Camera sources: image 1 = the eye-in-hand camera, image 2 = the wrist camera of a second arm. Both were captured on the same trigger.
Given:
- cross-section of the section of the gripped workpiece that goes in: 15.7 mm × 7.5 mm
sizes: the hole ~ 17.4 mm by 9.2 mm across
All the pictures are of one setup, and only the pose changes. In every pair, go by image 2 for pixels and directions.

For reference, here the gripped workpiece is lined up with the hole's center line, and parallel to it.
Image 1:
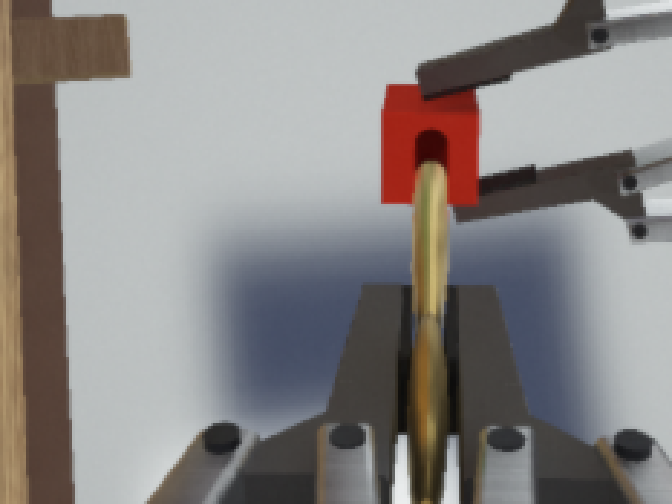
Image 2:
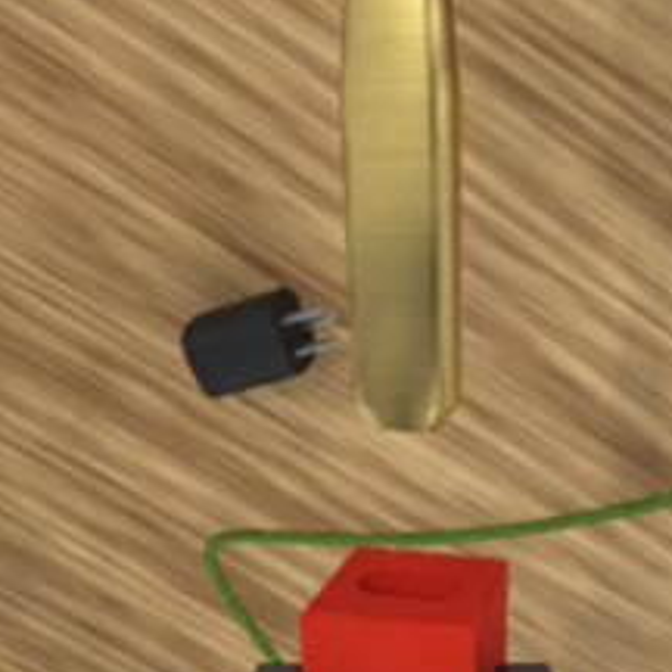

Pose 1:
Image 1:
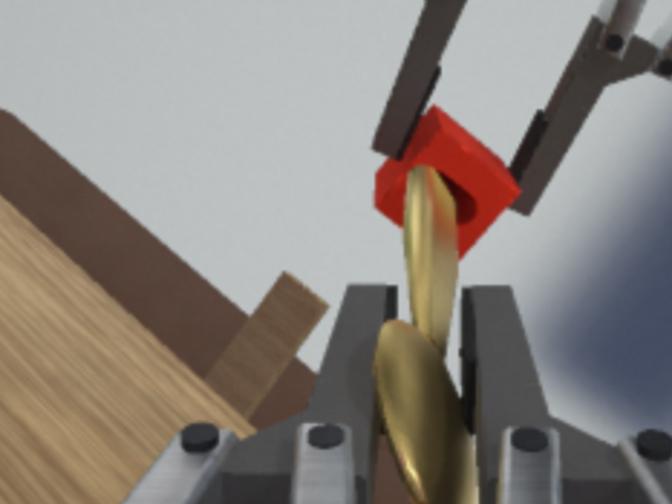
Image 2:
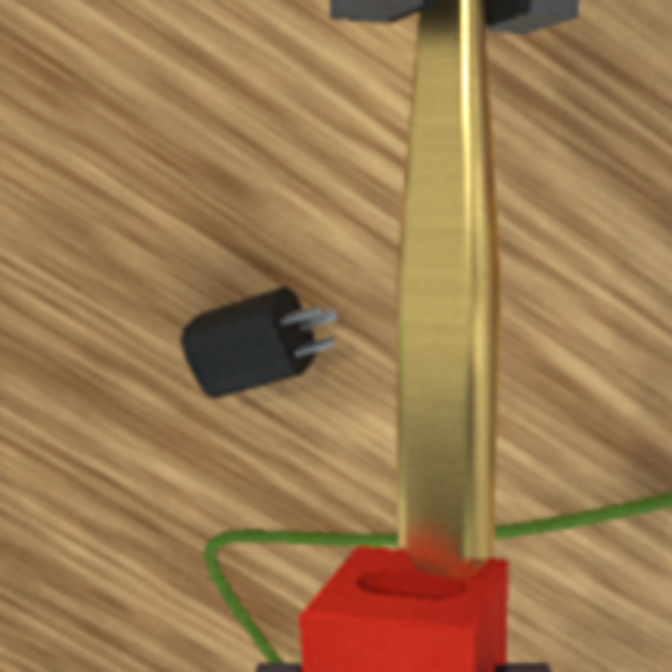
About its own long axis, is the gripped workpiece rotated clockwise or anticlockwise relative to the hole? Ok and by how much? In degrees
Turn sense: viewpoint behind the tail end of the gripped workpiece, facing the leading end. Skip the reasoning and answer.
19° clockwise
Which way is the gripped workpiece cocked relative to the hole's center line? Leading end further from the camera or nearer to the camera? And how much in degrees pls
5° nearer
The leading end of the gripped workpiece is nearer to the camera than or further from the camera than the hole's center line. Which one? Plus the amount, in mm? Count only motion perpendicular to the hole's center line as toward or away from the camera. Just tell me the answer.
1.3 mm nearer
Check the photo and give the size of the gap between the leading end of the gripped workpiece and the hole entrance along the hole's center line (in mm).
2.7

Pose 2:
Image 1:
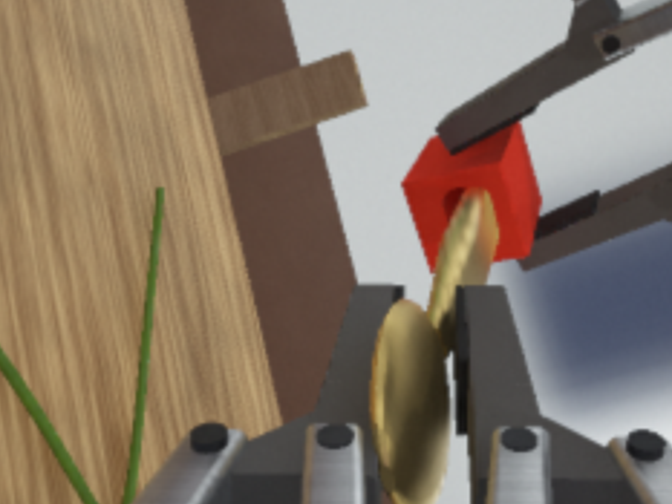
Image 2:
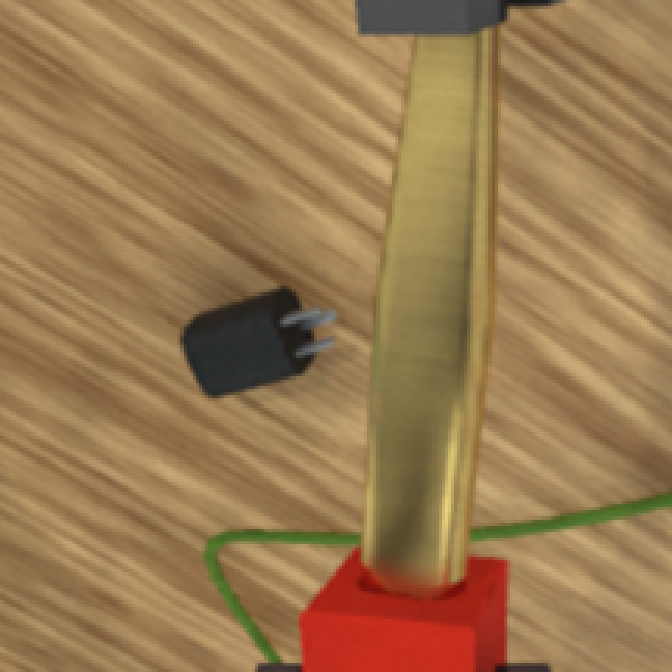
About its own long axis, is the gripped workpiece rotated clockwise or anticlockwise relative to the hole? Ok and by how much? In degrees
1° clockwise
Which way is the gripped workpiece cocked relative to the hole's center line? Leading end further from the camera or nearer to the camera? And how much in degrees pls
7° further
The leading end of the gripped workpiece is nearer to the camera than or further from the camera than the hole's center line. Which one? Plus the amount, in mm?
5.1 mm nearer
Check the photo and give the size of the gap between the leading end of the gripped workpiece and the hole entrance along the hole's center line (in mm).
1.8

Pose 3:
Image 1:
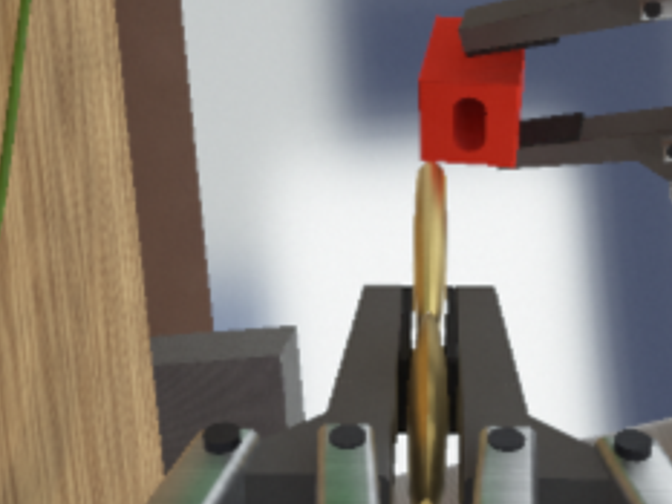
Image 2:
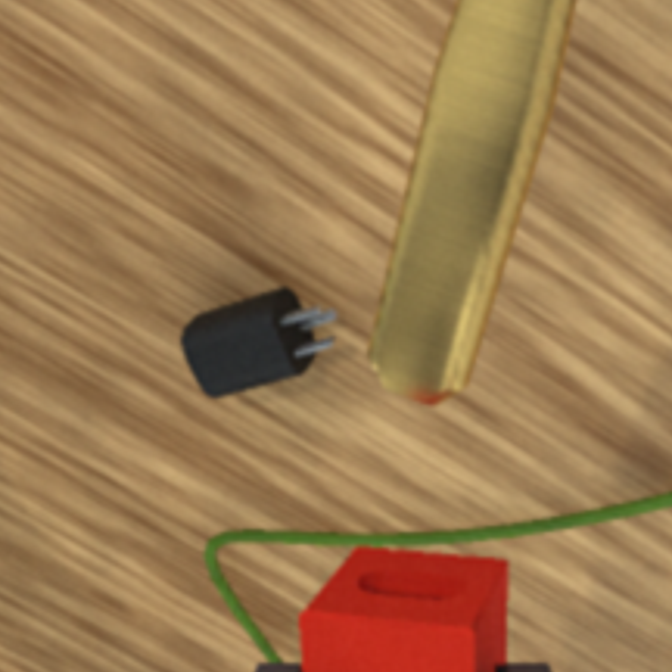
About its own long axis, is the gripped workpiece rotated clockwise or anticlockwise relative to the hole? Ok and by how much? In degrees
0°
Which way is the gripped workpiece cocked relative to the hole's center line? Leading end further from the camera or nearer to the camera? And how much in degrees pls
12° further
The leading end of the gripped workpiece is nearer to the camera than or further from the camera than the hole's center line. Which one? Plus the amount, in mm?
6.8 mm further
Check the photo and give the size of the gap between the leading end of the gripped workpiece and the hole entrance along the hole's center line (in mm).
28.1

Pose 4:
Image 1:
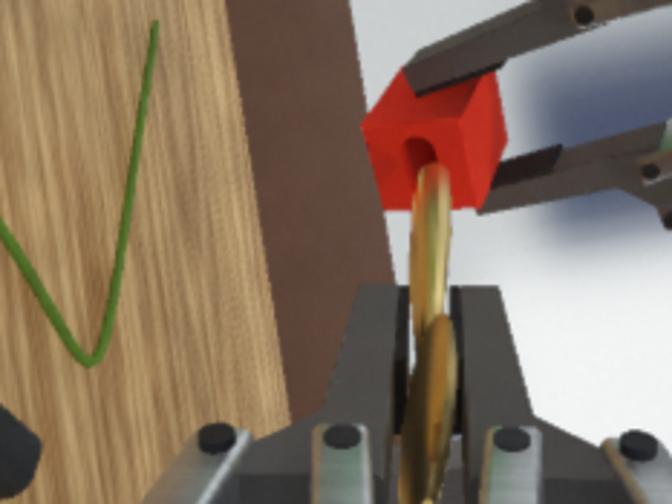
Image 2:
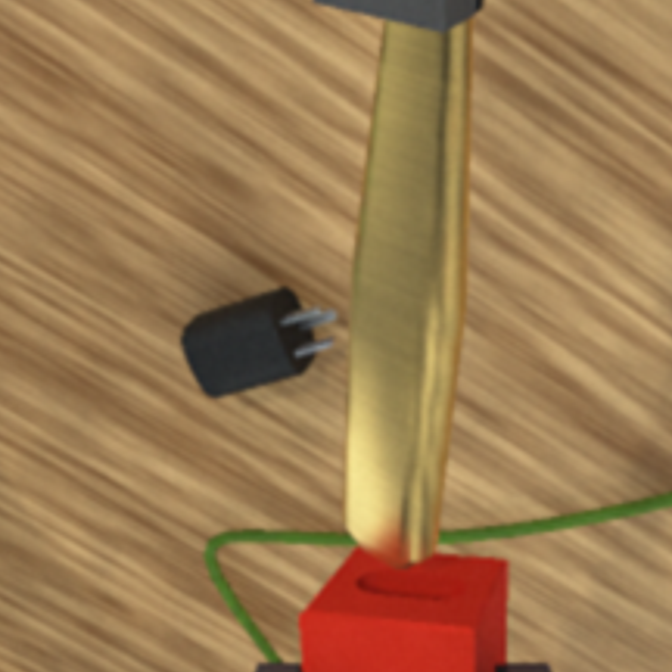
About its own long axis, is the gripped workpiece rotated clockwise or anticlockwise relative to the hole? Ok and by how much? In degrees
23° clockwise
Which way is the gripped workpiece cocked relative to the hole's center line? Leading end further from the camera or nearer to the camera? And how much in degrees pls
19° further
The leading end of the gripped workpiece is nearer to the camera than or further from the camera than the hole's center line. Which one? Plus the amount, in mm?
2.9 mm nearer
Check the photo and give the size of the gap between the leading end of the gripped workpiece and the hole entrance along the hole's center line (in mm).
6.9
